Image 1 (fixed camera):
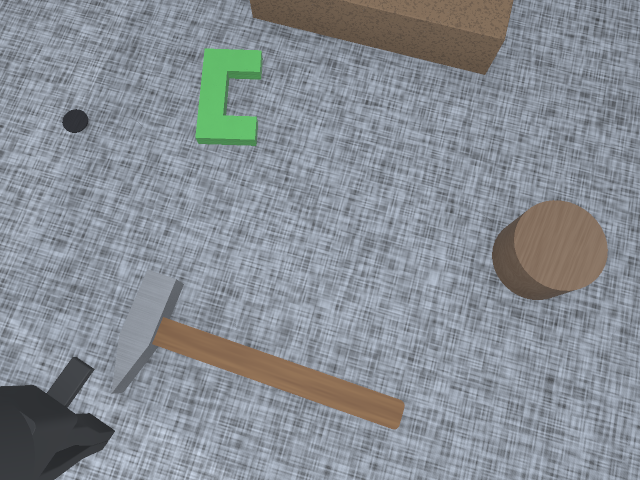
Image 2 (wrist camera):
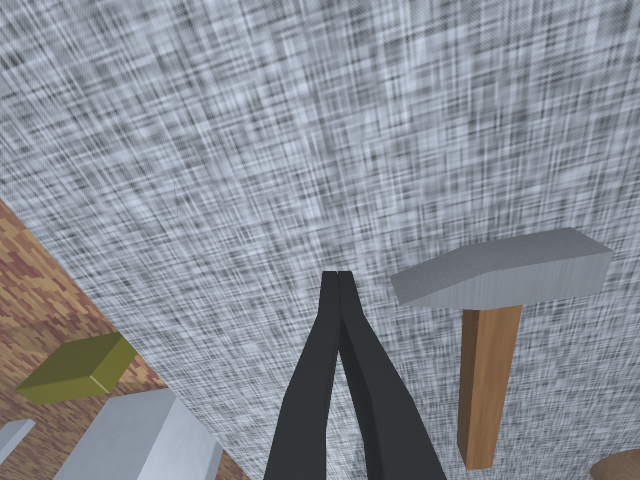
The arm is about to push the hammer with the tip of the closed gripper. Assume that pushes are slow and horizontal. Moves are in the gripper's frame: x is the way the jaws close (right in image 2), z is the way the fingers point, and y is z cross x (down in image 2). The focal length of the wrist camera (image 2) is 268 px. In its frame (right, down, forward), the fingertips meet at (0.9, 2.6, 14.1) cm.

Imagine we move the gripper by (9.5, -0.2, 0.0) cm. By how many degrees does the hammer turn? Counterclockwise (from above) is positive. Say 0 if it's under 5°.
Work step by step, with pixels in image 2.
The push goes from (336, 289) to (518, 288).
In image 2, it goes mostly right.
The center of mass is at (500, 291).
The push's line passes through the center of mass.
Pushing right, through the center of mass, slides it with almost no turn.
Answer: 0
